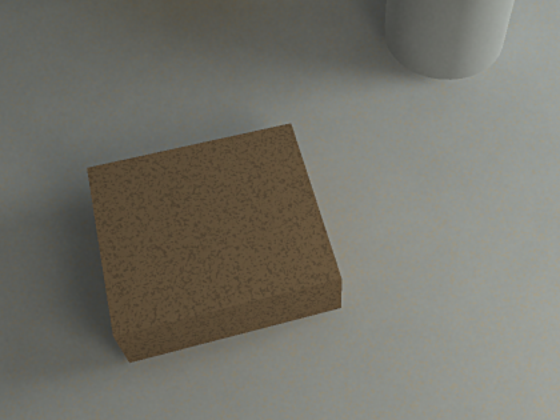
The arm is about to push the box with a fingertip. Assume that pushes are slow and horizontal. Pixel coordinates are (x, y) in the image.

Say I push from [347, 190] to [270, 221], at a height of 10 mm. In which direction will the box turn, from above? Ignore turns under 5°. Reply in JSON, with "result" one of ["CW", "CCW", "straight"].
{"result": "straight"}
